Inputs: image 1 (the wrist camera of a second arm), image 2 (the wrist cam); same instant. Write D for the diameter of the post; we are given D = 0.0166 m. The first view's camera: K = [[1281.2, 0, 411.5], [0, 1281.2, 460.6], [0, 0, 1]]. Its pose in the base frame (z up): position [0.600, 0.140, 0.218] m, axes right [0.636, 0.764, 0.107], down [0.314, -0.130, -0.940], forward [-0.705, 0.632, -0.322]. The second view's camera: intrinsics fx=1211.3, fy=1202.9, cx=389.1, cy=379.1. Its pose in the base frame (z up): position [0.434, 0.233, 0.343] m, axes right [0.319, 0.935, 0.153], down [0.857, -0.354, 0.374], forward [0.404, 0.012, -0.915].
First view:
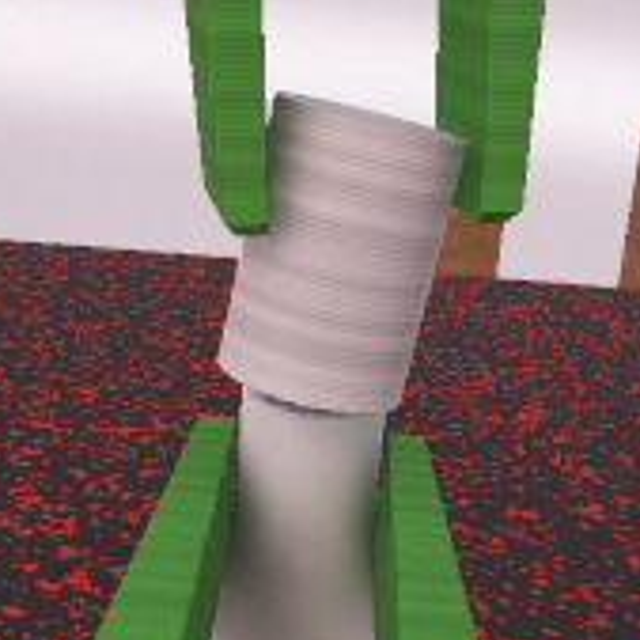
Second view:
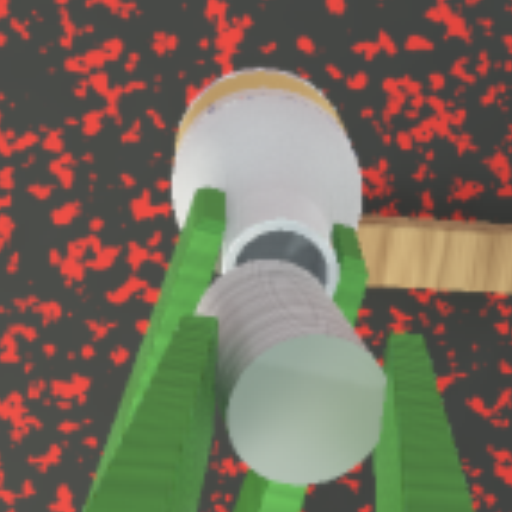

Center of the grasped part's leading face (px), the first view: [309, 381]
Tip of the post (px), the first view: [314, 391]
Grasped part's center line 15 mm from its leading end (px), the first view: [341, 248]
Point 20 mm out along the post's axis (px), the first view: [329, 219]
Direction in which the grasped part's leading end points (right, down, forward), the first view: [-0.25, 0.92, 0.31]
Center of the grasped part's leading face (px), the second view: [263, 326]
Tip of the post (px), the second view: [280, 275]
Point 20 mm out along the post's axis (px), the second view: [289, 328]
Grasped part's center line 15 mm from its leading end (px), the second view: [286, 367]
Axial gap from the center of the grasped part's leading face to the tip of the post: 4 mm
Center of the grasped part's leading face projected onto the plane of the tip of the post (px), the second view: [262, 317]
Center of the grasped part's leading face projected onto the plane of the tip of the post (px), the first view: [307, 411]
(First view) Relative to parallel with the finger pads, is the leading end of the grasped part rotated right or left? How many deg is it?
14.7° left
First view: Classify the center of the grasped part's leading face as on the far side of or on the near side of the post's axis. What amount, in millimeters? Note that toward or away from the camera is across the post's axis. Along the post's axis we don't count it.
7 mm to the near side
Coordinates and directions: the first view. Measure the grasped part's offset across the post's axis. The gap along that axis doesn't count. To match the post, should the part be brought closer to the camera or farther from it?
Farther
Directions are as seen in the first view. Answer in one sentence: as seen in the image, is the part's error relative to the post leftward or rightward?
Its error is leftward.
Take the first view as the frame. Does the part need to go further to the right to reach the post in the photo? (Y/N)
Y
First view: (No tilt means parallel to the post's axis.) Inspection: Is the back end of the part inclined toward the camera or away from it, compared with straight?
The back end is inclined 3.4° away from the camera.
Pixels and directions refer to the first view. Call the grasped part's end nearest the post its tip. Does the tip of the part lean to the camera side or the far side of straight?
It leans to the camera side, by 3.4°.
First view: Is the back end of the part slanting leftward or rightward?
It slants rightward.
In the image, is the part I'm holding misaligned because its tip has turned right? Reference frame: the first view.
No
